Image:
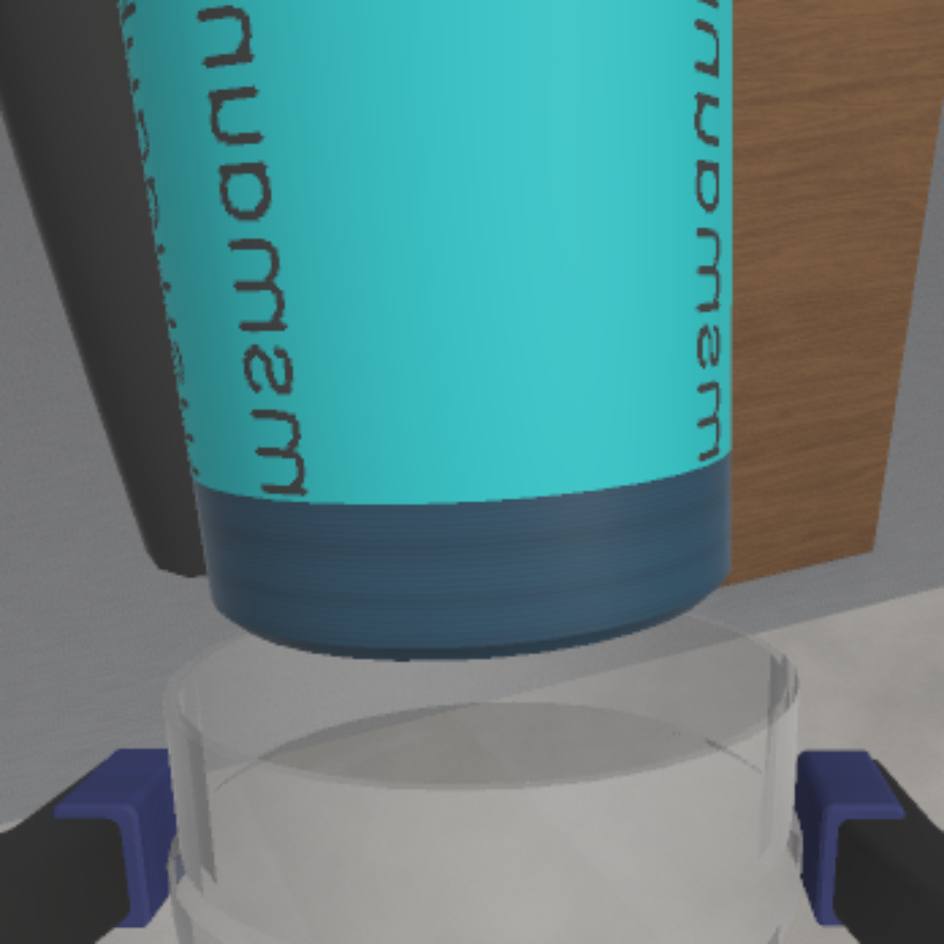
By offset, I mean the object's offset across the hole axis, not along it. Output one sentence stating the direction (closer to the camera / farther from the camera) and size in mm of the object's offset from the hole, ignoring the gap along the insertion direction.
The object is 8.0 mm farther from the camera.

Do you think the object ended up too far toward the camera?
No

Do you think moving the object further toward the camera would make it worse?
No

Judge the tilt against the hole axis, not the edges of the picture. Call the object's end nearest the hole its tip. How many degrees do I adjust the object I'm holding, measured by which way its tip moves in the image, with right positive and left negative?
-3°

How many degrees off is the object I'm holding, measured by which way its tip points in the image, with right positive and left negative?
3°

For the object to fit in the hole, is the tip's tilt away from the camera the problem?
Yes

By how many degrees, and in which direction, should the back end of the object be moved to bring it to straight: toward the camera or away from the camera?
2°, away from the camera

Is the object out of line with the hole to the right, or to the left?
left

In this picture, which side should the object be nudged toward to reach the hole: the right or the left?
It should be nudged toward the right.

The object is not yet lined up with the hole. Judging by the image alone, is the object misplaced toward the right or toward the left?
Toward the left
